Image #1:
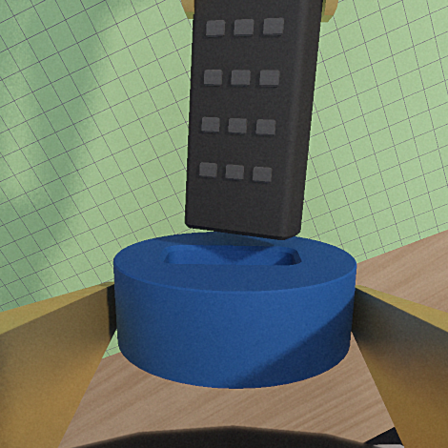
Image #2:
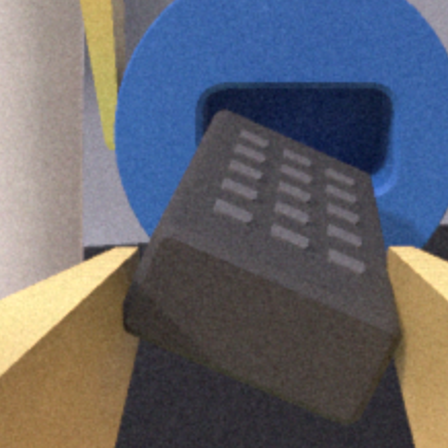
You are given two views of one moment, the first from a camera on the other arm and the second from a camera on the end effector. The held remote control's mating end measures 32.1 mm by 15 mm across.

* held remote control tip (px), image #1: (242, 231)
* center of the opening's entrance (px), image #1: (230, 254)
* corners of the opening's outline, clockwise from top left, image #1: (169, 245), (291, 247), (298, 264), (160, 262)
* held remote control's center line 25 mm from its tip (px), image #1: (248, 143)
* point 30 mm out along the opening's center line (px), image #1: (231, 145)
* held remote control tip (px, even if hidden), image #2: (281, 176)
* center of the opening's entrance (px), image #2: (298, 140)
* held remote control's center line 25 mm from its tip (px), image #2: (276, 210)
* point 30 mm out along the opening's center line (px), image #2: (304, 166)
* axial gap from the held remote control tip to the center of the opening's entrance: 5 mm
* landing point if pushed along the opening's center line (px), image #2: (281, 171)
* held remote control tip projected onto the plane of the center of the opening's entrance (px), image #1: (241, 249)
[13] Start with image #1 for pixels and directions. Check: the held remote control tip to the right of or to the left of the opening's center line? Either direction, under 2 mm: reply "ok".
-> right
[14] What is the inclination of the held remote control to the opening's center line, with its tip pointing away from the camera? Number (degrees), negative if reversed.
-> -3.2
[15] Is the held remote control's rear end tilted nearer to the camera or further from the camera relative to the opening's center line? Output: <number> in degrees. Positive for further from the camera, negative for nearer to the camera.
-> 3.2
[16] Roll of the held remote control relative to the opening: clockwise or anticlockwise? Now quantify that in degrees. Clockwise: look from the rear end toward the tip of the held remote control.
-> 24.3 degrees clockwise
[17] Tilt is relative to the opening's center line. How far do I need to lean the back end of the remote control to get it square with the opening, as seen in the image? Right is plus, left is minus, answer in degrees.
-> -2.9°
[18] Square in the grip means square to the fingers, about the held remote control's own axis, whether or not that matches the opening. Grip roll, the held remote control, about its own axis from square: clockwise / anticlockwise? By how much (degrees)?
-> 24.3 degrees clockwise
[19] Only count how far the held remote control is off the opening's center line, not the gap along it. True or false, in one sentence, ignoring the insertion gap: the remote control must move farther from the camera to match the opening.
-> False, it must not move farther from the camera.
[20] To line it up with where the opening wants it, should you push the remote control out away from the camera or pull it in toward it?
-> Pull in
